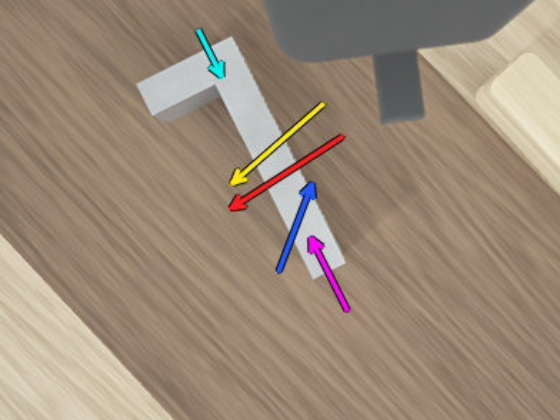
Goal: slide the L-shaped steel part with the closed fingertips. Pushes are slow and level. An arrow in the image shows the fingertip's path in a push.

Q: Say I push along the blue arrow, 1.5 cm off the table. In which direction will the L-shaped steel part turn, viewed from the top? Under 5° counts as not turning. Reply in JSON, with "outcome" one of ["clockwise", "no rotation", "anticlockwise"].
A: {"outcome": "anticlockwise"}
